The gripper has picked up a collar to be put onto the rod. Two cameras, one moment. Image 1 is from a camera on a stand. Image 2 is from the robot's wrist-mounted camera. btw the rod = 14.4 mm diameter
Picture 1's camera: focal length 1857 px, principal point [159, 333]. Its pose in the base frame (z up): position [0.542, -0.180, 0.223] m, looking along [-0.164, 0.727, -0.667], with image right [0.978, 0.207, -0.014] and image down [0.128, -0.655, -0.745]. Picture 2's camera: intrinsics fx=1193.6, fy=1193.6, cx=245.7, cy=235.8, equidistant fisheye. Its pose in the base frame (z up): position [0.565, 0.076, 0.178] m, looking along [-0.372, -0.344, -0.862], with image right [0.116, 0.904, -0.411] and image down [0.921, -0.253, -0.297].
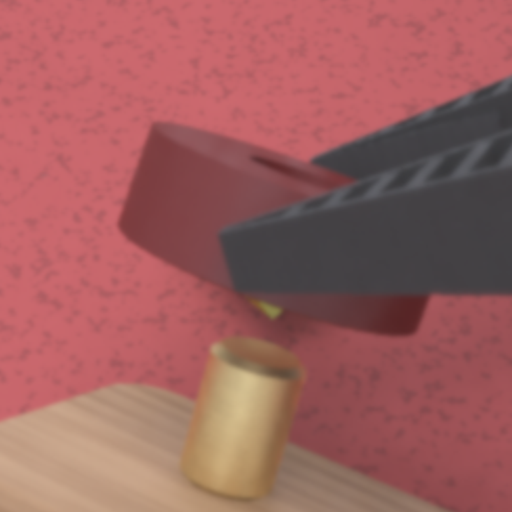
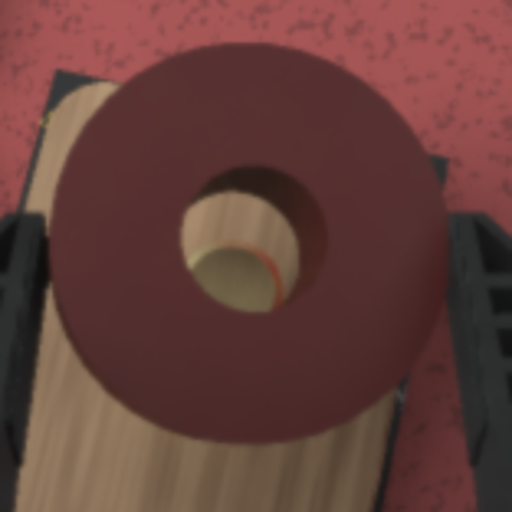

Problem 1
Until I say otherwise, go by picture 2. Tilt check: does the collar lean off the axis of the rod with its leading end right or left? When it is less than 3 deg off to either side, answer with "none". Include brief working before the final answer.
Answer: Leading end at [233, 258]
10 mm back along its center line: [247, 245]
If it were straight, that would be at [238, 240]
The difference has a component of 9.2 px right
At about 8.62 px/mm, that's 9.2 / 8.62 = 1.1 mm
Its back end leans asin(1.1 / 10) = 6° that way, so its leading end points left
Answer: Left
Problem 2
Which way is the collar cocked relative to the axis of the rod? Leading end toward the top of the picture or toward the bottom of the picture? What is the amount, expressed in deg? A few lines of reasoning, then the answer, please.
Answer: Leading end at [233, 258]
10 mm back along its center line: [247, 245]
If it were straight, that would be at [238, 240]
The difference has a component of 4.6 px toward the bottom of the picture
At about 8.44 px/mm, that's 4.6 / 8.44 = 0.5 mm
Its back end leans asin(0.5 / 10) = 3° that way, so its leading end points toward the top of the picture
Answer: 3 deg up
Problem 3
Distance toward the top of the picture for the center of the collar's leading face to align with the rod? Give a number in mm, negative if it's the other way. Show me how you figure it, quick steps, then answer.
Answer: Leading end at [233, 258], rod at [230, 290]
Gap along the axis ≈ 11.1 mm
Pushed straight on, it lands at [229, 274]
Its miss has a component of 16.1 px toward the top of the picture
Scale that way ≈ 7.4 px/mm
Offset = 16.1 / 7.4 = 2.2 mm
Answer: -2.2
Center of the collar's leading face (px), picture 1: [266, 277]
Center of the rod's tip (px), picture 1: [261, 352]
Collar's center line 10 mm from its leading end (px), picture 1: [290, 212]
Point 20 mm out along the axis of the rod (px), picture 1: [297, 223]
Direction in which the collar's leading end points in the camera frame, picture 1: [-0.33, 0.92, 0.20]
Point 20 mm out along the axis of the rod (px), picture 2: [239, 261]
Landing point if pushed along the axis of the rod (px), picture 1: [246, 347]
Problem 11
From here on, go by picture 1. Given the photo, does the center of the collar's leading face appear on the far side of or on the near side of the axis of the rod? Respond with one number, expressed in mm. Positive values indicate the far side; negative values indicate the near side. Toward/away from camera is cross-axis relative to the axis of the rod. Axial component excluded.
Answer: 0.2
